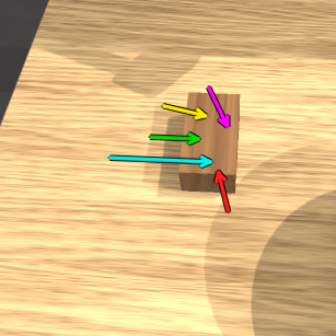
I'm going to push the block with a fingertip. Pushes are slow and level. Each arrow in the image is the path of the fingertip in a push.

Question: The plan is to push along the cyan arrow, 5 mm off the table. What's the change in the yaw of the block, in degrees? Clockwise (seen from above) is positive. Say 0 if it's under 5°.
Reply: -35

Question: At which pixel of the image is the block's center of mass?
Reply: (211, 141)

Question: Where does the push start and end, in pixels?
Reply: From (110, 157) to (210, 161)
